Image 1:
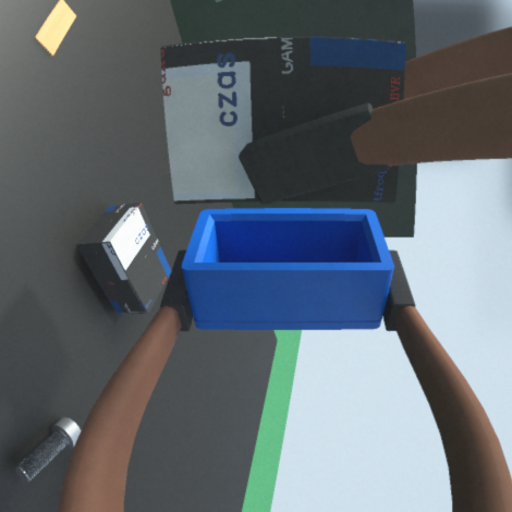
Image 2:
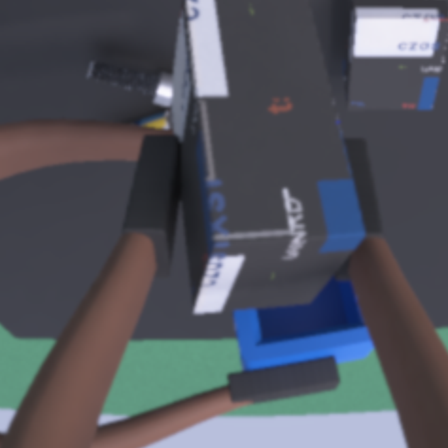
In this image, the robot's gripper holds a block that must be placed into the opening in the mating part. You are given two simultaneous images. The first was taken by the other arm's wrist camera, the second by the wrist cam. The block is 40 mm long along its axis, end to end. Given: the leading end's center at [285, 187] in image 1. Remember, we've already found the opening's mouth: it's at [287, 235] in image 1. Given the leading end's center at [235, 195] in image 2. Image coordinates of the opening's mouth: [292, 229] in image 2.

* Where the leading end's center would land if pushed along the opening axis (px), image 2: [237, 235]
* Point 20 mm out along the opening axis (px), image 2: [297, 199]
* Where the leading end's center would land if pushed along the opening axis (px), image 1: [285, 261]
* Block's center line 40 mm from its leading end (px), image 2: [266, 100]

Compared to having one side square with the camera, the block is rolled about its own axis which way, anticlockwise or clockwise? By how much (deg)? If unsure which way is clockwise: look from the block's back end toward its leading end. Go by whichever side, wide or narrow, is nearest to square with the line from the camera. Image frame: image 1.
Clockwise, 1.7°

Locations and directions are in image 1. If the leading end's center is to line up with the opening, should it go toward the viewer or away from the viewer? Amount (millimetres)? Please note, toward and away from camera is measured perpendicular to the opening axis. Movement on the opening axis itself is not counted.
Away, 15.1 mm

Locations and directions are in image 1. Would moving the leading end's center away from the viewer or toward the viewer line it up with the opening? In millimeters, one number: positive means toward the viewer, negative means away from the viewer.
-15.1
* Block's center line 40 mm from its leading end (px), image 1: [283, 42]

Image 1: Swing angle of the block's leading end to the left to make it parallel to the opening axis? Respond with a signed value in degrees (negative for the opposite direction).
+0.6

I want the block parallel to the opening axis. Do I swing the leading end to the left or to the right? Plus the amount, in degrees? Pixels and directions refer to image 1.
Left, 0.6°
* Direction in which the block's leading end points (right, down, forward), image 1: [0.01, 0.86, 0.50]

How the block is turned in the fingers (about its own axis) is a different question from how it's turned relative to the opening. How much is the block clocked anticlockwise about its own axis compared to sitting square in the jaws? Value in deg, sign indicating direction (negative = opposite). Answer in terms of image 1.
+9.3
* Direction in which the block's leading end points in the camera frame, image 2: [-0.18, 0.48, 0.86]

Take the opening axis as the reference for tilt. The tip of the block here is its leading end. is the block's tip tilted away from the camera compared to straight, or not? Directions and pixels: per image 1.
no
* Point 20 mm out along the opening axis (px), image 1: [287, 184]

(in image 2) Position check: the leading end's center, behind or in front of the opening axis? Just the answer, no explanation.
In front

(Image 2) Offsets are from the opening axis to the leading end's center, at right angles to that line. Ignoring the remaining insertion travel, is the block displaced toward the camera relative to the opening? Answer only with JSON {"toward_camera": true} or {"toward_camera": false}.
{"toward_camera": true}
